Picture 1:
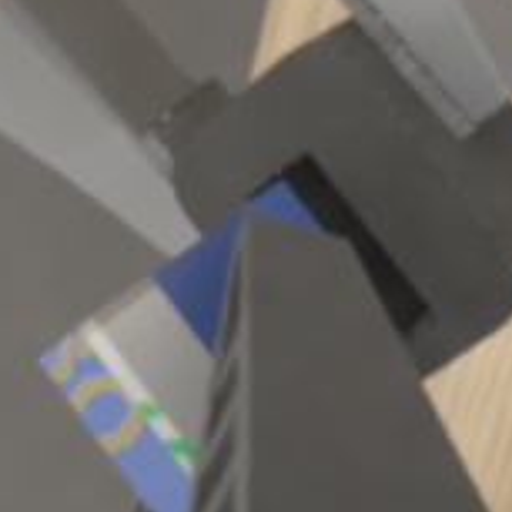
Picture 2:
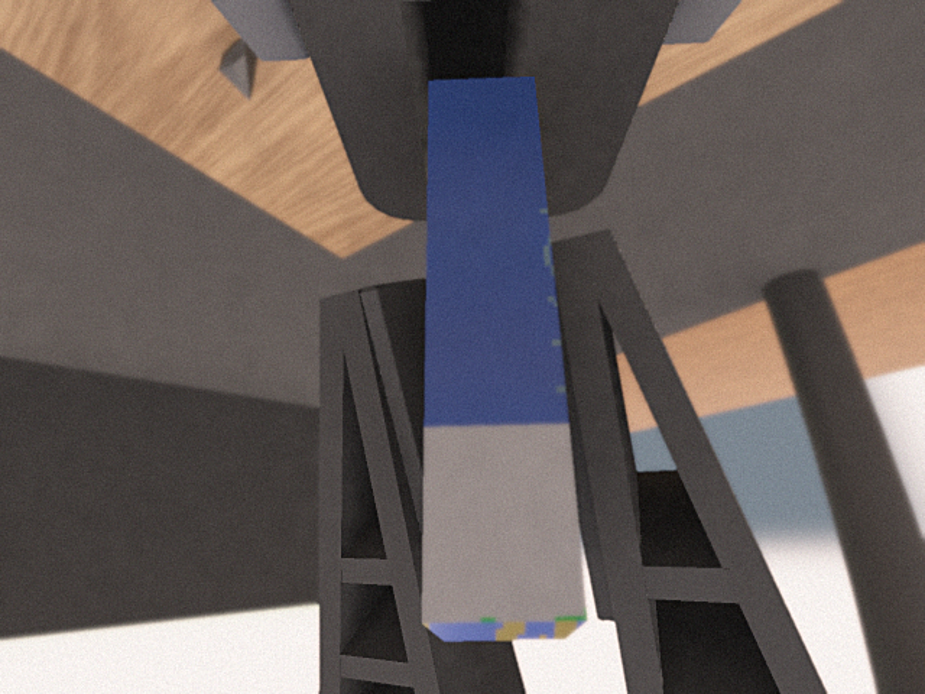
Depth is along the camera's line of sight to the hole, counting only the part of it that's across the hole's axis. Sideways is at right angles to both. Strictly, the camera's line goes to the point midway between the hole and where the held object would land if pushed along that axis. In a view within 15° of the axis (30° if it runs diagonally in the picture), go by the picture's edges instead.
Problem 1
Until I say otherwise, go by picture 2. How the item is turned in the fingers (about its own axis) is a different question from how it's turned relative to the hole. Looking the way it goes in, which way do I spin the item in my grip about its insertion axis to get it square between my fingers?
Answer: Counterclockwise
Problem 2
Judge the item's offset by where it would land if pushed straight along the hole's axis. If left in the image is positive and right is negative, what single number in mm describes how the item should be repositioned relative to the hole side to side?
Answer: +1 mm
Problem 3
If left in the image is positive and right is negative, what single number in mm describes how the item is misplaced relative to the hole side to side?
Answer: -1 mm
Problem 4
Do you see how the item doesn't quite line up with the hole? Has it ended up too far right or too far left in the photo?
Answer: It's ended up too far right.
